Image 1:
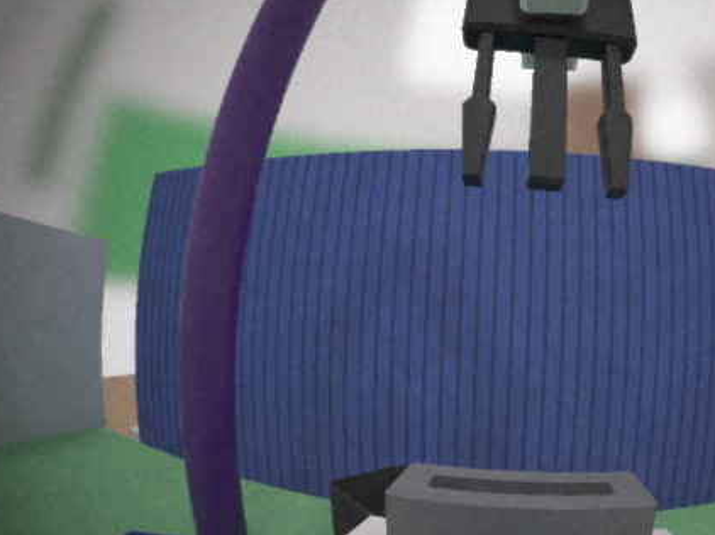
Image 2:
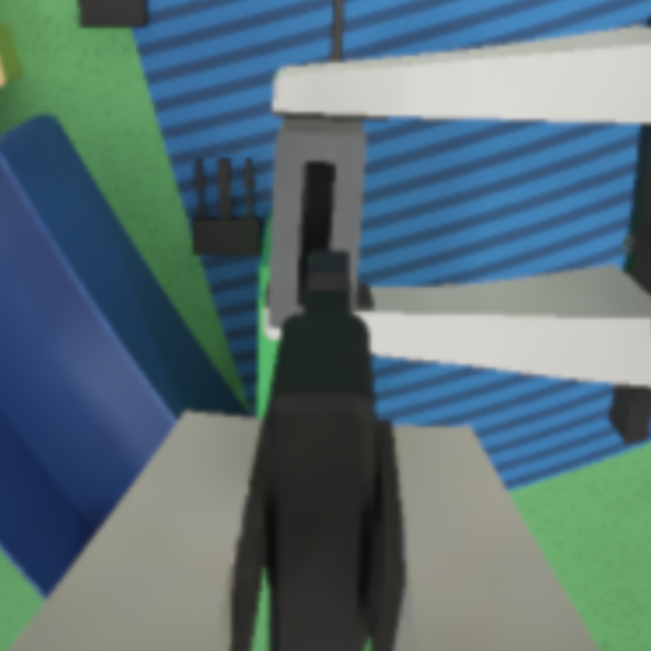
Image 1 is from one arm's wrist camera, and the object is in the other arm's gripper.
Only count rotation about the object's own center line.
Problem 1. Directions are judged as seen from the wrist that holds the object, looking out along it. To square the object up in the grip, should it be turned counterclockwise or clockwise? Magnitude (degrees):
clockwise, 3.2 degrees
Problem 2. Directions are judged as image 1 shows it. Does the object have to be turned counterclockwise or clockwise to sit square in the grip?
counterclockwise
